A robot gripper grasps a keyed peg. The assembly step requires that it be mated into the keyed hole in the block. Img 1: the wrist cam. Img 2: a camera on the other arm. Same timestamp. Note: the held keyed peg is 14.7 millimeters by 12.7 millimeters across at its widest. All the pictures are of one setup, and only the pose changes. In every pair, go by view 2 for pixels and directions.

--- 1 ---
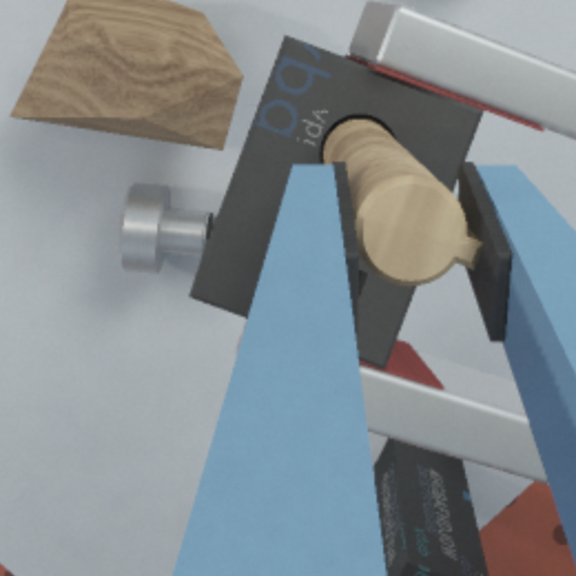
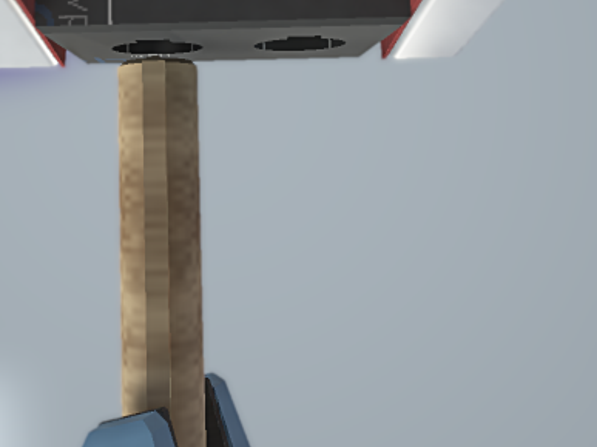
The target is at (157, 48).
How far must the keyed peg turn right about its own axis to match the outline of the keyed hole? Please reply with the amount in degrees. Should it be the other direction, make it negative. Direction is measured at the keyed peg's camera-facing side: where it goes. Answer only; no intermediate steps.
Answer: 0
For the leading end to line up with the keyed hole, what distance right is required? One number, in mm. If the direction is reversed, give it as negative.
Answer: 0
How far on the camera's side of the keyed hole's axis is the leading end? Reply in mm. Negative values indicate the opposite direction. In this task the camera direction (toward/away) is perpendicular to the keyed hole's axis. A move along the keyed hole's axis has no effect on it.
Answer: 0
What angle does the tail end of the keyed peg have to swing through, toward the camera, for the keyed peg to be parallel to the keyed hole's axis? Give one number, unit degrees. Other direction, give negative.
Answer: -1

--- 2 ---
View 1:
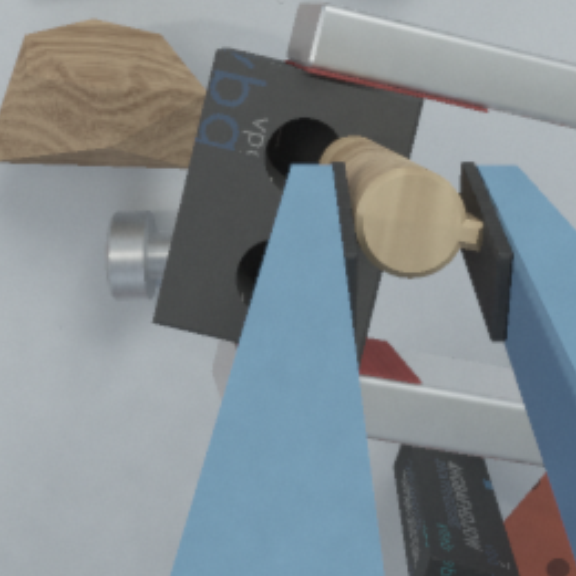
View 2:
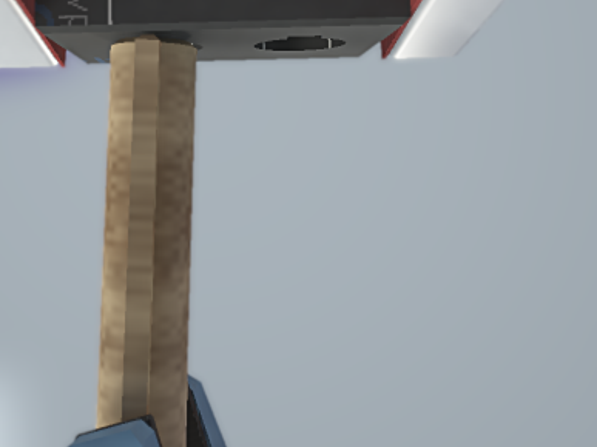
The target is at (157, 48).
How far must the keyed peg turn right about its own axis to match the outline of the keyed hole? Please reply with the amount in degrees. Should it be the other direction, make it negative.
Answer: 2
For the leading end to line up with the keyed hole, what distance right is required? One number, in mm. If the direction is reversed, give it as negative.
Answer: 0
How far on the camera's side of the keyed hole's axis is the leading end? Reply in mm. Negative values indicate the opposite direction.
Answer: 9
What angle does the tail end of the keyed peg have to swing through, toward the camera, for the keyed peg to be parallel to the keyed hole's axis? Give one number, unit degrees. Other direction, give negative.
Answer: 0

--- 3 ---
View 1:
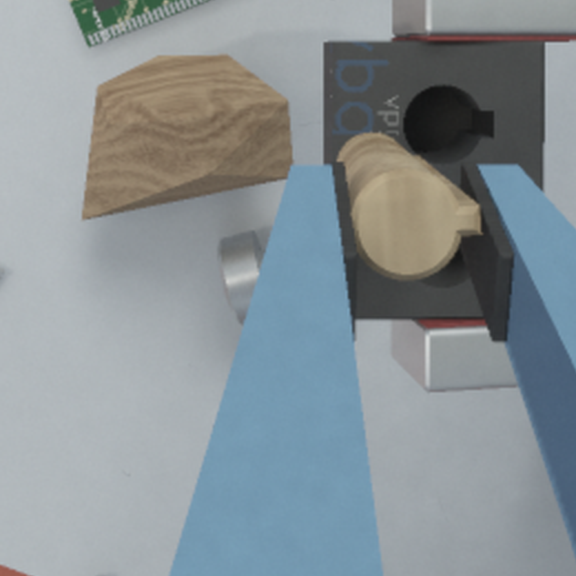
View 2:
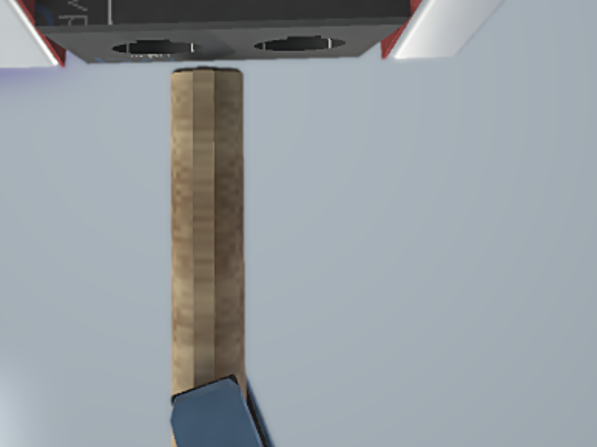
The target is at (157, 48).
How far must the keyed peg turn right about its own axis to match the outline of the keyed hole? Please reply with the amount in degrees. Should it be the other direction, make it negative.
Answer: 4
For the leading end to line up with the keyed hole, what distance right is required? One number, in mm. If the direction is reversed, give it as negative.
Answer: -8
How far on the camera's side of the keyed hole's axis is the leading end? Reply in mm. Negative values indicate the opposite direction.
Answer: -13
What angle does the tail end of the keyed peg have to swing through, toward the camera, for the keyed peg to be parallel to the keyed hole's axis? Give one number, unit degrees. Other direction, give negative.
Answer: 2
